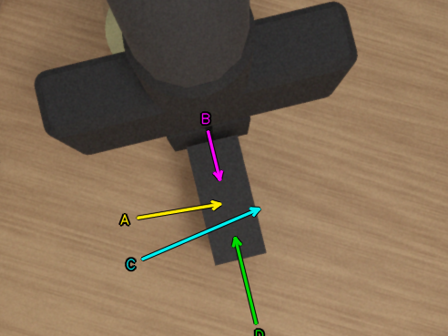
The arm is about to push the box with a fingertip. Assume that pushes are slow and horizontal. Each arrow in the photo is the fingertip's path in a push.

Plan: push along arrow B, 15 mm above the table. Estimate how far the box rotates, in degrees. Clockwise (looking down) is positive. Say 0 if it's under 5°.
0
